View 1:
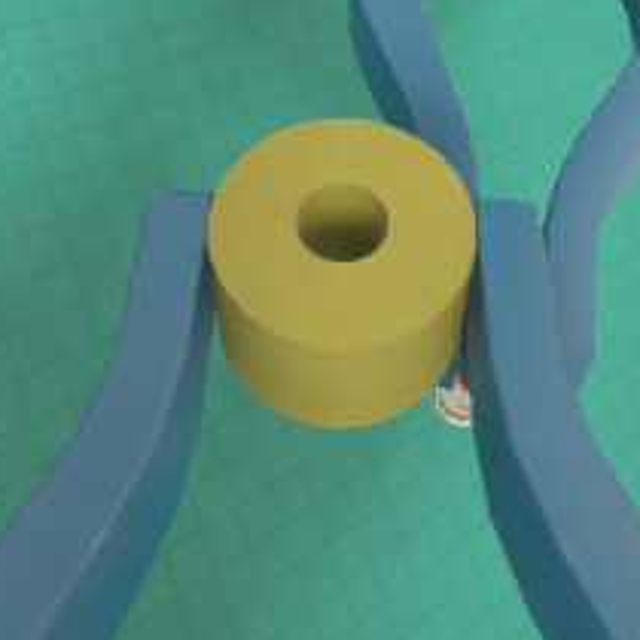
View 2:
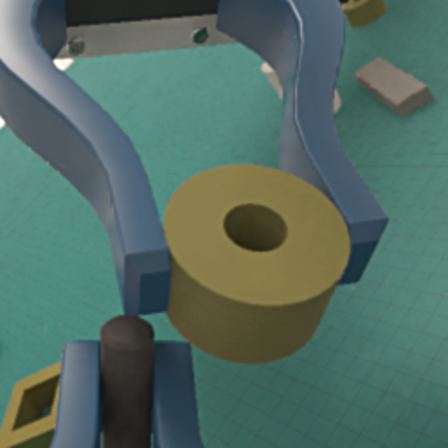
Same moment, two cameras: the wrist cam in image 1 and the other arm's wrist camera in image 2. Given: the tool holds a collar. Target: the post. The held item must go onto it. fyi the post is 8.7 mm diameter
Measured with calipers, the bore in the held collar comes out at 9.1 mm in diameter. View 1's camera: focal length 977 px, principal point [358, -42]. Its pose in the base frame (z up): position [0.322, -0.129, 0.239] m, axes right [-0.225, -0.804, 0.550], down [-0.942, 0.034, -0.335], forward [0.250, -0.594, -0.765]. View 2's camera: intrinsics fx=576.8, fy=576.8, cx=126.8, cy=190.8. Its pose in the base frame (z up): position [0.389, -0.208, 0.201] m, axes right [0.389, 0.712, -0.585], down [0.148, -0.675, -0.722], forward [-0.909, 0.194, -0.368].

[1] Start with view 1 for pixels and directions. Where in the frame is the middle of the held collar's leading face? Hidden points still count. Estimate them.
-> [340, 306]
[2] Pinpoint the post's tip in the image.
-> [507, 311]
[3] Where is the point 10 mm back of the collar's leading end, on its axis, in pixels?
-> [341, 254]
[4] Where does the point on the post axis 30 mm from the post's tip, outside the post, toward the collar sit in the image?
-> [542, 249]
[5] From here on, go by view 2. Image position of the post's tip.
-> [127, 328]
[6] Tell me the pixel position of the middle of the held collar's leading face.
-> [239, 290]
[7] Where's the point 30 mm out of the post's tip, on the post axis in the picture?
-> [127, 151]
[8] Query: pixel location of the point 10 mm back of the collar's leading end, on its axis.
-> [249, 252]
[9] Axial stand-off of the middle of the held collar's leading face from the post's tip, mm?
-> 4.6 mm
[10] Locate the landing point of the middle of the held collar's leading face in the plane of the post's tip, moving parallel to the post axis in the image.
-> [237, 314]
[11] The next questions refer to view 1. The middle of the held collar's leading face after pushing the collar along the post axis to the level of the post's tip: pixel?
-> [342, 314]
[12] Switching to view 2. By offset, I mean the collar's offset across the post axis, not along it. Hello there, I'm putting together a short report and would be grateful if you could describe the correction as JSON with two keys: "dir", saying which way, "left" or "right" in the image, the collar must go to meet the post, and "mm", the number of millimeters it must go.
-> {"dir": "left", "mm": 17.5}
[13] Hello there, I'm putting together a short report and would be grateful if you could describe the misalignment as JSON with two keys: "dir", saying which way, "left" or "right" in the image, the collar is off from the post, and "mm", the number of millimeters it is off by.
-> {"dir": "right", "mm": 17.5}
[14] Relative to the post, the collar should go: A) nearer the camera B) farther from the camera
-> A
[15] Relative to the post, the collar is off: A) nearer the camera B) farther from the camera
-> B
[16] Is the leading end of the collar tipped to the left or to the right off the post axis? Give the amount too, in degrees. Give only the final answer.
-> 3° left
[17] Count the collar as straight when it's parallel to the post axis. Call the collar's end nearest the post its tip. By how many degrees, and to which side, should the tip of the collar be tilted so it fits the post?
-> 3° to the right
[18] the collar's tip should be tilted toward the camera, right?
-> yes
